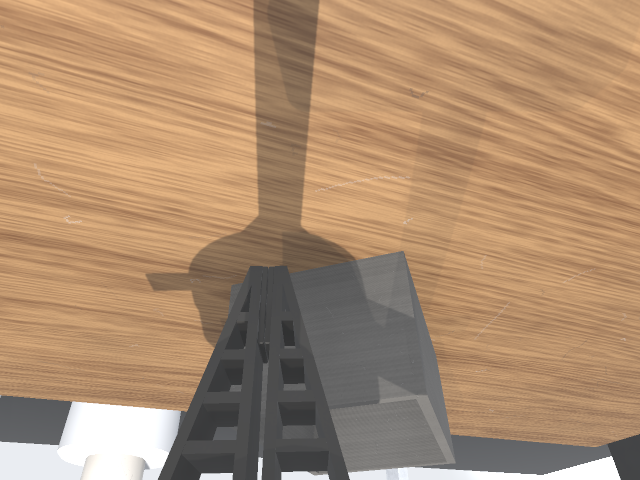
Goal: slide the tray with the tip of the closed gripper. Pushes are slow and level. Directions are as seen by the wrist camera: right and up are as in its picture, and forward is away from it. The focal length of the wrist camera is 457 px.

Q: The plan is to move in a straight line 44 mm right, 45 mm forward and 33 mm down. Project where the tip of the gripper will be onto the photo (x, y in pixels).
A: (390, 351)

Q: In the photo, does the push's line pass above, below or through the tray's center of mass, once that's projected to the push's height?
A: Above it

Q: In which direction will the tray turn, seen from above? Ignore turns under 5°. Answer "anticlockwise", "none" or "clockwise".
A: clockwise

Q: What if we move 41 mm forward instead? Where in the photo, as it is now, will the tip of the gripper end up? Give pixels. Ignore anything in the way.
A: (281, 269)

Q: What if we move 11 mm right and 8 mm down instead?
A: (305, 303)

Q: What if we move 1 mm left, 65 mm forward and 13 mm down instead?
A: (283, 294)
